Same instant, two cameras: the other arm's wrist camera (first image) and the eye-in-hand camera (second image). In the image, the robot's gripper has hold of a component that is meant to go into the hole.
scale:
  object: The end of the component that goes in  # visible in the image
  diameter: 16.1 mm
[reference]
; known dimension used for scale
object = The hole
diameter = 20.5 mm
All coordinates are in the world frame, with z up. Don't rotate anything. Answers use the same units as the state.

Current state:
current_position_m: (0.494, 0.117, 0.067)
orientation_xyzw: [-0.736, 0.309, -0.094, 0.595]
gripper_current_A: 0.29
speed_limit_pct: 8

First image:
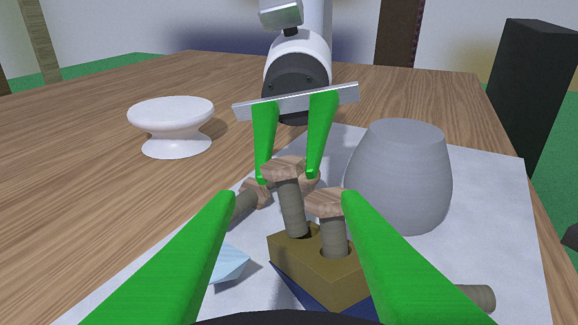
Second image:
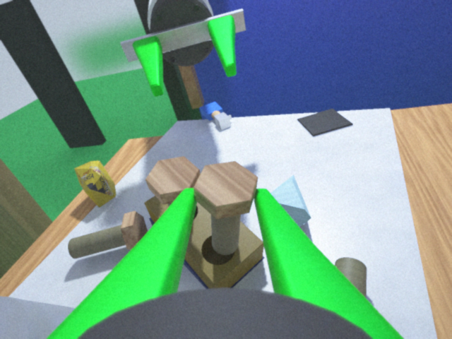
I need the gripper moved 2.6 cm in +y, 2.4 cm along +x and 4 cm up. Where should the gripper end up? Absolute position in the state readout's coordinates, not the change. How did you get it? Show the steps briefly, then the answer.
Now at (0.494, 0.117, 0.067)
Move by (0.024, 0.026, 0.040)
x: 0.494 + 0.024 = 0.518
y: 0.117 + 0.026 = 0.143
z: 0.067 + 0.040 = 0.107
Answer: (0.518, 0.143, 0.107)
